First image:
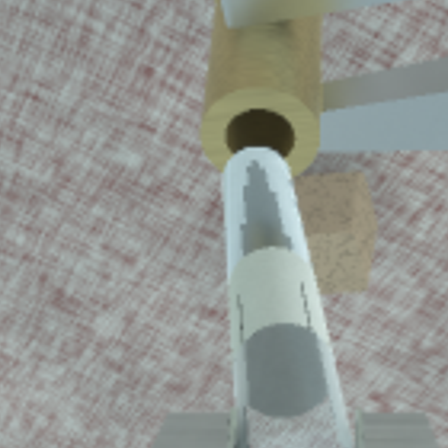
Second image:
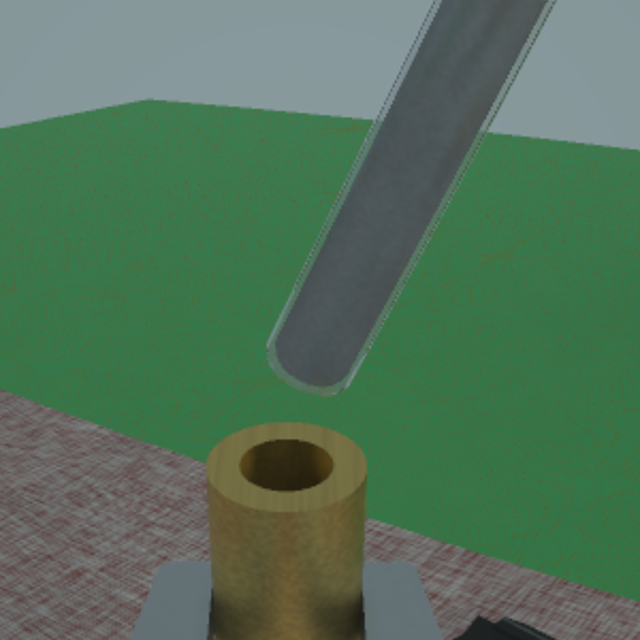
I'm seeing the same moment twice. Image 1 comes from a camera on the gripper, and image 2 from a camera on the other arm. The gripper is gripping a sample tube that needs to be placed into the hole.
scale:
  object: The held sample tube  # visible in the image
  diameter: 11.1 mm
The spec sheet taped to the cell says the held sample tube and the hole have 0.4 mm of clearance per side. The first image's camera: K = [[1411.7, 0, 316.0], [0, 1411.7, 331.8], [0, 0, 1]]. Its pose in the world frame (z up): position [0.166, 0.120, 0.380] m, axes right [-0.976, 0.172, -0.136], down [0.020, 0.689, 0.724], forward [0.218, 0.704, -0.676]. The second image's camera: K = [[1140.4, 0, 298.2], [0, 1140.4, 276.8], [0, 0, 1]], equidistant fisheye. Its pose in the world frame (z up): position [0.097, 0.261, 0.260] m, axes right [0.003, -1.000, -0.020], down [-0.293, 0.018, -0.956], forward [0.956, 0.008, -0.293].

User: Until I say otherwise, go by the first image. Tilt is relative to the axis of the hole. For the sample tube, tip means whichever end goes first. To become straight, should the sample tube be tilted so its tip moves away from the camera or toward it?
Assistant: It should be tilted so its tip moves toward the camera.
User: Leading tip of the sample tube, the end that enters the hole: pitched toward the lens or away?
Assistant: Away
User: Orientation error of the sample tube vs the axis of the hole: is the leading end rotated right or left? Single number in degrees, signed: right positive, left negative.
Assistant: -3
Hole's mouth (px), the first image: [260, 137]
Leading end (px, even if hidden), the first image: [256, 178]
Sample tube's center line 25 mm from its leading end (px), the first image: [262, 223]
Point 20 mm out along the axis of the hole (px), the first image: [255, 213]
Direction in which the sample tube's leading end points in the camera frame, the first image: [-0.08, -0.36, 0.93]
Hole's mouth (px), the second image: [286, 464]
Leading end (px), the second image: [306, 367]
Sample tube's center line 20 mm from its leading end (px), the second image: [374, 235]
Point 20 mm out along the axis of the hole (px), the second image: [285, 323]
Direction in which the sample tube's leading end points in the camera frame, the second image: [-0.37, 0.77, 0.52]
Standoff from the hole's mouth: 14 mm
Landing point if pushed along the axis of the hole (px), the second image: [306, 466]
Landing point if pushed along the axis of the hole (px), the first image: [260, 125]
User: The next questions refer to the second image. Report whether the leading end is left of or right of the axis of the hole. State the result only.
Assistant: Right
